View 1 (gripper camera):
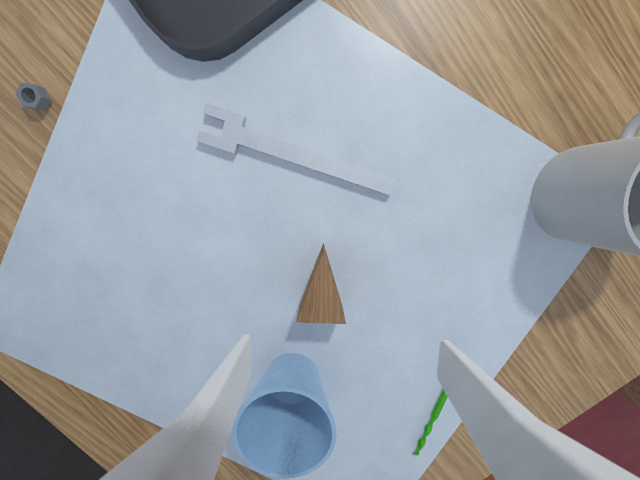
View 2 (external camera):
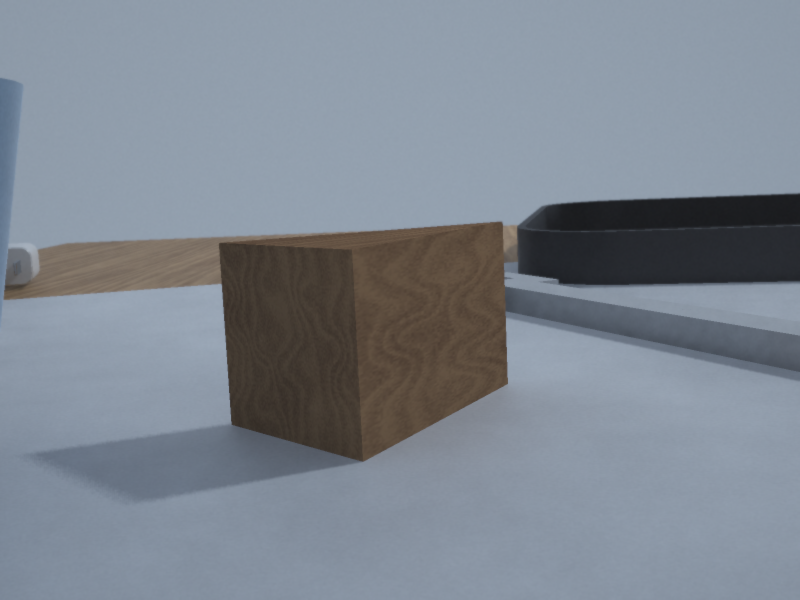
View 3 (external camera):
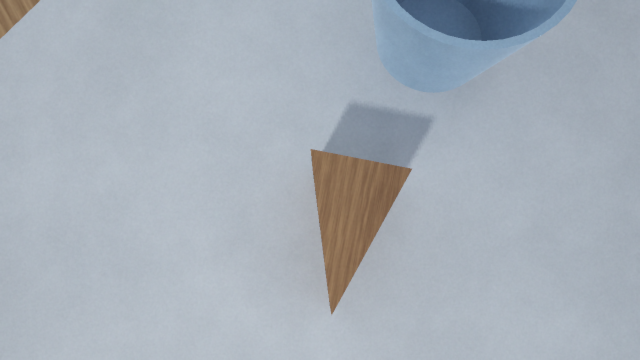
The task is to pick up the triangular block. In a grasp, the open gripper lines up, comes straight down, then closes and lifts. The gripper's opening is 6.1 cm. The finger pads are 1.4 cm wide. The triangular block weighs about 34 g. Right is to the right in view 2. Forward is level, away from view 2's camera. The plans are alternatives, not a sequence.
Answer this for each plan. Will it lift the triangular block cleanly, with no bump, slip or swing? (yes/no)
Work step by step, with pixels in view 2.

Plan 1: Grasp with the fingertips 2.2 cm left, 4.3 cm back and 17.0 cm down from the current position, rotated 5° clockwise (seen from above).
Open fingertips: (334, 321) and (536, 354)
Their height above the table: 2.1 cm
Way in: a finger hits the triangular block at (350, 235).
Answer: no

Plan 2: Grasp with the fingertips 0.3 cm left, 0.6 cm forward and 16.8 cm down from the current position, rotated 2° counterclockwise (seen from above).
Open fingertips: (408, 283) and (604, 298)
Their height above the table: 2.3 cm
Way in: clear.
The fingers overlap it by 1.7 cm from their tips.
Width at the pads: 0.4 cm
Once gripped, the pads press on it about 20° from head-on.
Weight: about 34 g
Center of mass: (368, 329), 4.0 cm horizontally from the middle of where it's gripped
The pads can hold that.
Answer: yes
